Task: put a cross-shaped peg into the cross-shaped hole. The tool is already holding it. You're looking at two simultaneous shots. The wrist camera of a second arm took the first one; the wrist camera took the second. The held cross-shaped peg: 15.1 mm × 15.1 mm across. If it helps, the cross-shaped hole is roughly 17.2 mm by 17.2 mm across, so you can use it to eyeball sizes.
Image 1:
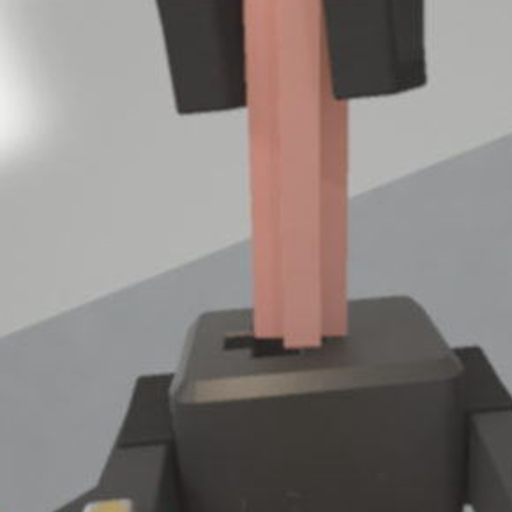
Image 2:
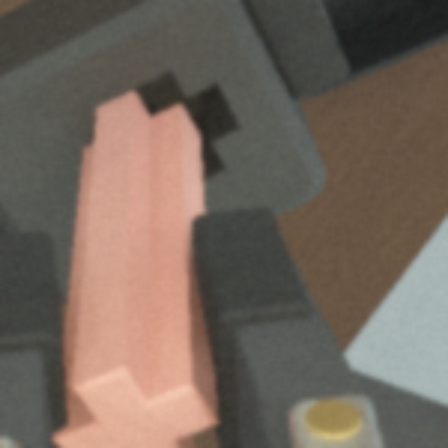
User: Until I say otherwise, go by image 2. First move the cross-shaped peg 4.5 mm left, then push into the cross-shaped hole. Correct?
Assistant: No. That move goes the wrong way. Swing the cross-shaped peg's back end 3° right, pivoting on its tip. Shift the cross-shaped peg 4.5 mm right. Then push it straight in.
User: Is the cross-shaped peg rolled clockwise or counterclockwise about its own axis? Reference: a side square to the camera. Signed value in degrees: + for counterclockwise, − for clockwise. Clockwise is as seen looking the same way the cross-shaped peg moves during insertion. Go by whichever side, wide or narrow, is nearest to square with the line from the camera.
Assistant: 29
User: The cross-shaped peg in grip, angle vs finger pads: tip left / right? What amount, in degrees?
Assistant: Right, 6°
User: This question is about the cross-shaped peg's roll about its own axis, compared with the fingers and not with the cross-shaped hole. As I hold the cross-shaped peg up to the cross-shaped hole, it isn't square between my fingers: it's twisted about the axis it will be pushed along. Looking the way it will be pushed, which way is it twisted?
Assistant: Counterclockwise
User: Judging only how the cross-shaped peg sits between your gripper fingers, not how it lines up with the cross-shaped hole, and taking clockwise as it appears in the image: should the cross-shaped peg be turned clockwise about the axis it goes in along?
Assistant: Yes
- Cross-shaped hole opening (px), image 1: (276, 337)
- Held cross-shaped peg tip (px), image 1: (300, 333)
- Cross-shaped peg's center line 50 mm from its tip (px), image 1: (296, 12)
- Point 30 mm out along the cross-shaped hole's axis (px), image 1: (259, 159)
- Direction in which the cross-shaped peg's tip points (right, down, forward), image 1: [-0.01, 0.95, 0.31]
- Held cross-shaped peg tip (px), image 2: (141, 140)
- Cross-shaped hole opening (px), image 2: (173, 135)
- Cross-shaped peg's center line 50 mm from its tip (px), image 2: (136, 365)
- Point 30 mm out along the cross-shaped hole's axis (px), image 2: (191, 245)
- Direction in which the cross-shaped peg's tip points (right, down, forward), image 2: [-0.02, -0.50, 0.87]
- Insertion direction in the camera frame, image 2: [-0.07, -0.47, 0.88]
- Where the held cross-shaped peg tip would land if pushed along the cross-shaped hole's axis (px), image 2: (141, 137)
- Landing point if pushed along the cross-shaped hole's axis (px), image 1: (300, 339)
